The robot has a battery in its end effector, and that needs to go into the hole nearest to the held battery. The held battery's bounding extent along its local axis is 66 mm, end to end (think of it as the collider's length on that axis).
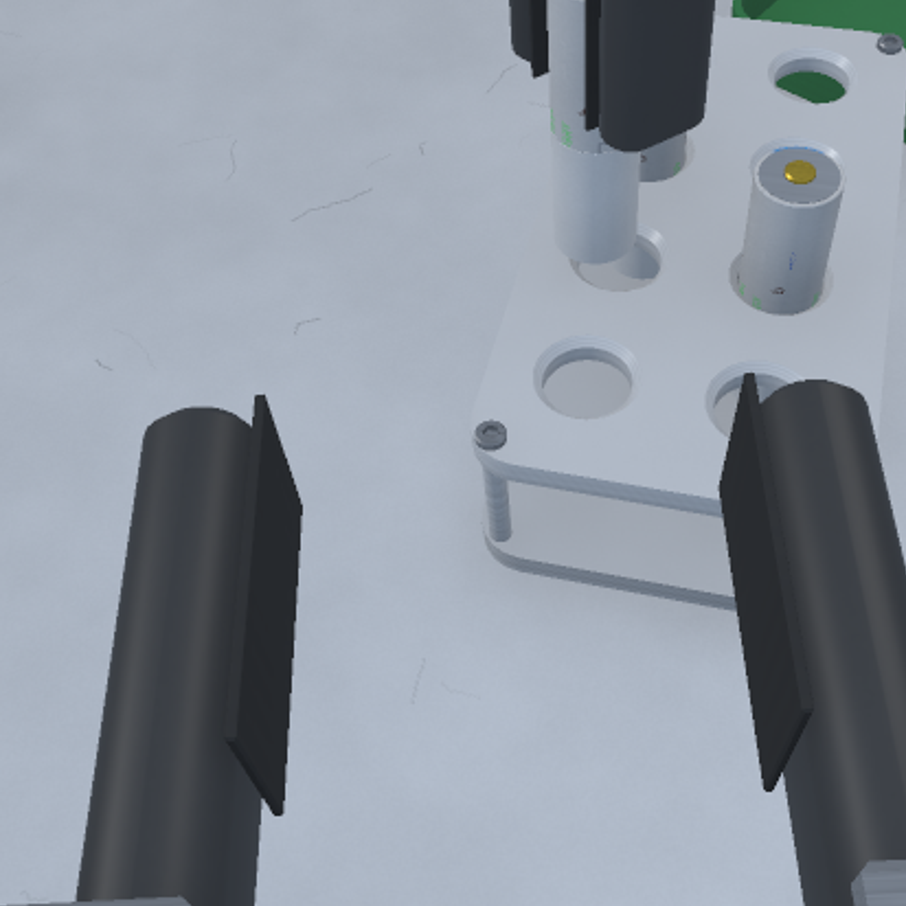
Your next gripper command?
Move the battery 6 mm right and 1 mm away from the camera. Then push it straight in.
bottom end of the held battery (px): (595, 235)
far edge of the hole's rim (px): (619, 225)
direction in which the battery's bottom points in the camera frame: [0.03, 0.59, 0.80]
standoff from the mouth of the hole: 7 mm
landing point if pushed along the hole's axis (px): (594, 258)
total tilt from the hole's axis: 0°
